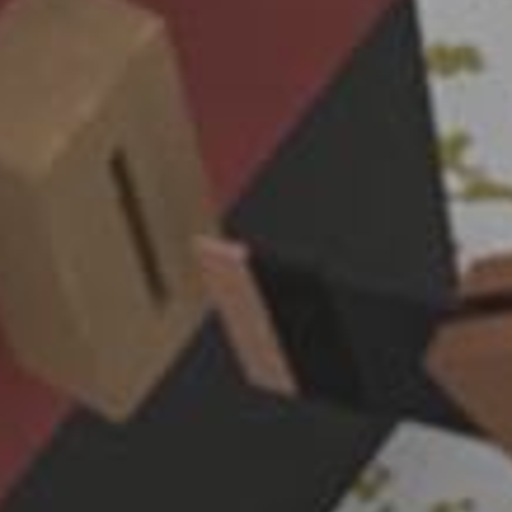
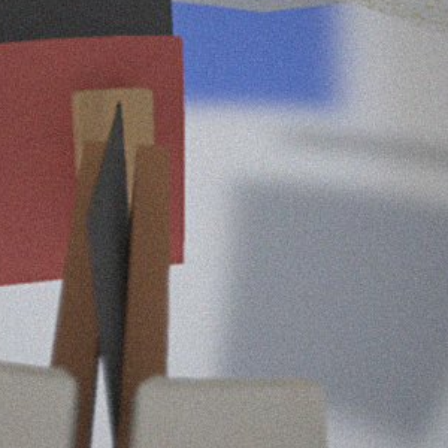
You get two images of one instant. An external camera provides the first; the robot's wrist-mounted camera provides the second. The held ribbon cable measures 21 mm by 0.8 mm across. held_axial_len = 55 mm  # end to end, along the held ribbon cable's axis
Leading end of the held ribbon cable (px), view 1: (224, 311)
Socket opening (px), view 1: (142, 234)
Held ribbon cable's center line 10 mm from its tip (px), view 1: (348, 343)
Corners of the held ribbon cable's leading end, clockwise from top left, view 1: (196, 235), (254, 373), (250, 382), (192, 245)
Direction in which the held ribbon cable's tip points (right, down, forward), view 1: [-0.94, -0.27, 0.19]
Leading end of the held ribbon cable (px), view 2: (124, 155)
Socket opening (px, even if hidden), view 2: (118, 176)
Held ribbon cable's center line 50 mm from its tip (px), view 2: (109, 314)
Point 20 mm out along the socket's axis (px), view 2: (144, 204)
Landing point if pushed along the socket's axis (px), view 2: (117, 149)
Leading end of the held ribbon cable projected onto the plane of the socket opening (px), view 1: (155, 272)

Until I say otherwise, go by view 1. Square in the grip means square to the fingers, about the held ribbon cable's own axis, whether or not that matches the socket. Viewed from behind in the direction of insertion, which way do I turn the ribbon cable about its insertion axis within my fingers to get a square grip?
Clockwise

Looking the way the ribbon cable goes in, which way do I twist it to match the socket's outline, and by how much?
Clockwise, 2°

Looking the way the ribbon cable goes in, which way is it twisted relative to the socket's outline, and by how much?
Counterclockwise, 2°

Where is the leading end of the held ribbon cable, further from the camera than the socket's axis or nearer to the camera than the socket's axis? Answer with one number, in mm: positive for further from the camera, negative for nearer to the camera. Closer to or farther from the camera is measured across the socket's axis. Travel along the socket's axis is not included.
+5.3

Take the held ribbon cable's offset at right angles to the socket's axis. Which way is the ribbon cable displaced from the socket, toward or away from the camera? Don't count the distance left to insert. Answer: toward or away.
away

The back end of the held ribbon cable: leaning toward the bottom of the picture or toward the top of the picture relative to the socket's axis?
Up

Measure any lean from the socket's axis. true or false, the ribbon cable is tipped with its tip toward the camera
true

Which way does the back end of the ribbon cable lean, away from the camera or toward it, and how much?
Away from the camera, 2 degrees.

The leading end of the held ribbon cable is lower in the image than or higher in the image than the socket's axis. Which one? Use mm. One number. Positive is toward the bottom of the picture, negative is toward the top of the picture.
+2.0

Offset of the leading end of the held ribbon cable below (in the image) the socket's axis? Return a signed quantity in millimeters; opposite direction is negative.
+2.0

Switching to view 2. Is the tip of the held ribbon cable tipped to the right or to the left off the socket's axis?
Right
